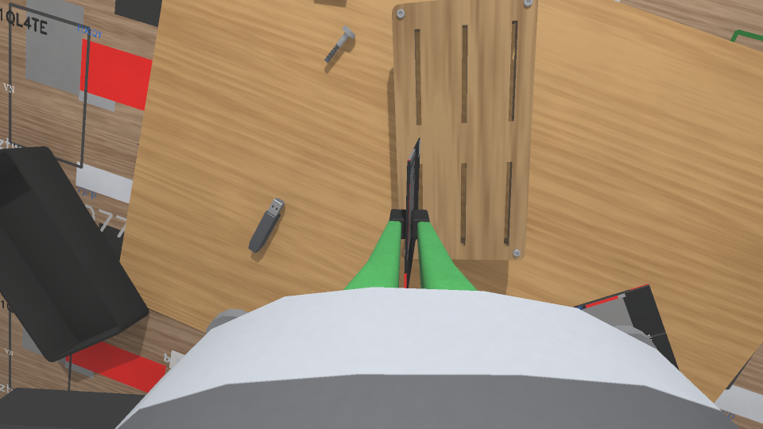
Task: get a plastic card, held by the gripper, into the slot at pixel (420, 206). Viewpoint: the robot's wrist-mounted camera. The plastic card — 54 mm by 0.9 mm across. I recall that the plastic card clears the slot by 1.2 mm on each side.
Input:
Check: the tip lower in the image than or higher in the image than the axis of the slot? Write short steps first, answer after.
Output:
Tip at (418, 185), slot at (420, 206)
Gap along the axis ≈ 33.5 mm
Pushed straight in, it lands at (421, 177)
Its miss has a component of 29.0 px toward the top of the picture
Scale that way ≈ 1.48 px/mm
Offset = 29.0 / 1.48 = 19.6 mm
Answer: higher
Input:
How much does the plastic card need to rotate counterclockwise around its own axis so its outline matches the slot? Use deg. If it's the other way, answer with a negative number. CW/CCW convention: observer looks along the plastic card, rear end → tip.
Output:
3
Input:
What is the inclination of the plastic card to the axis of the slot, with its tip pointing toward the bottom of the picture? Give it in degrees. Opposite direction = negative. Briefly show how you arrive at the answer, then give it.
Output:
Tip at (418, 185)
50 mm back along its center line: (412, 209)
If it were straight, that would be at (410, 204)
The difference has a component of 5.2 px toward the bottom of the picture
At about 2.19 px/mm, that's 5.2 / 2.19 = 2.4 mm
Its rear end leans asin(2.4 / 50) = 3° that way, so its tip points toward the top of the picture
Answer: -3
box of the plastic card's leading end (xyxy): [415, 140, 420, 227]
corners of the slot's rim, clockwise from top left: (417, 164), (422, 164), (423, 245), (418, 245)
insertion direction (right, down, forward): [0.16, -0.24, 0.96]
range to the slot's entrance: 25.0 cm
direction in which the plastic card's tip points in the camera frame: [0.14, -0.29, 0.95]
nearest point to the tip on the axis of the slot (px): (417, 218)
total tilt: 3°
